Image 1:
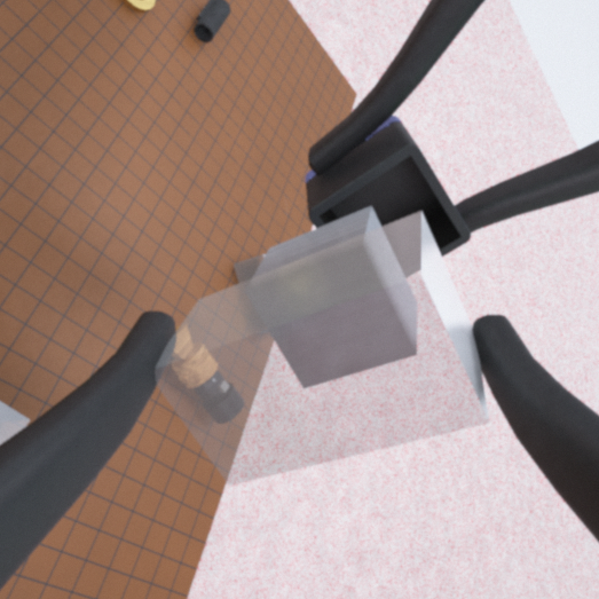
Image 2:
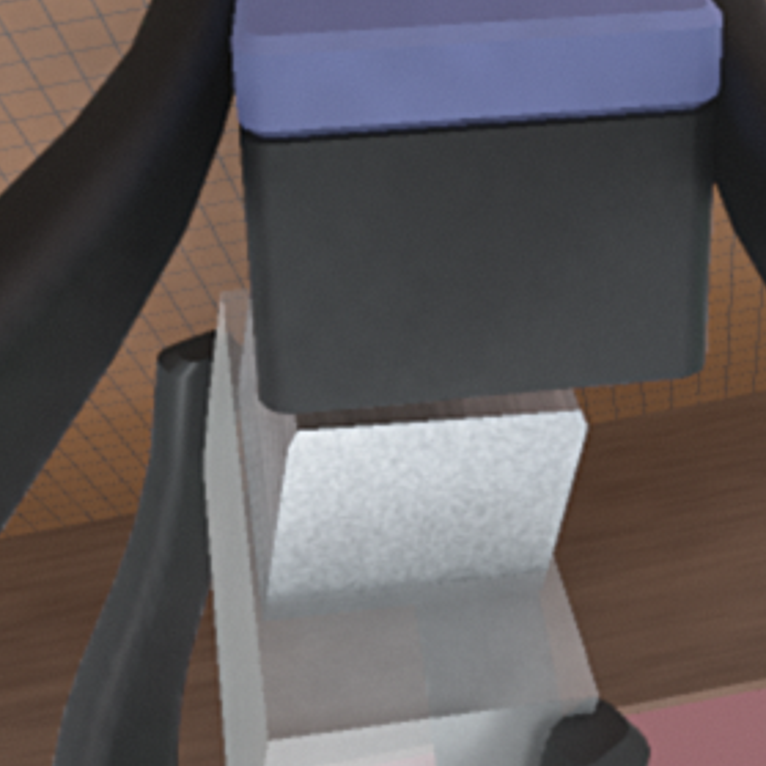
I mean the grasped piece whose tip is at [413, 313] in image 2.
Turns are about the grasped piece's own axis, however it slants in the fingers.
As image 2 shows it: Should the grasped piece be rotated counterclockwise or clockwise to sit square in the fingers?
counterclockwise

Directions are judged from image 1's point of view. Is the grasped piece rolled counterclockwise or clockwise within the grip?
counterclockwise
